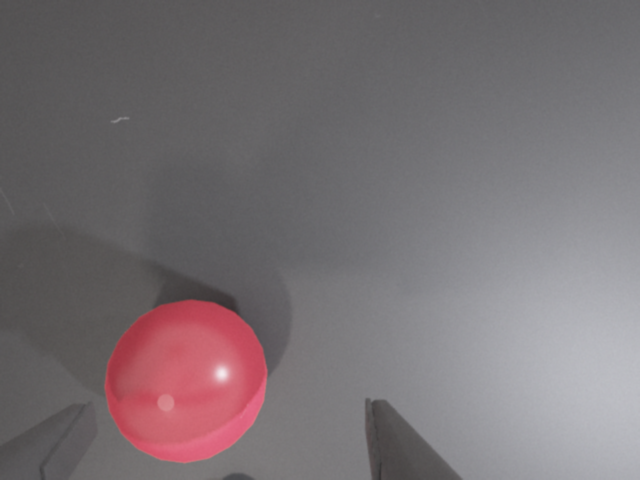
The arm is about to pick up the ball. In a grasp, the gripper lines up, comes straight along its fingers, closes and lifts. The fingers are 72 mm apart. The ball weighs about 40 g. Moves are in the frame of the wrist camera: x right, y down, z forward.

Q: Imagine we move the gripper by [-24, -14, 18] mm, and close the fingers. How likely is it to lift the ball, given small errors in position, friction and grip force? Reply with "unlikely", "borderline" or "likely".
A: borderline
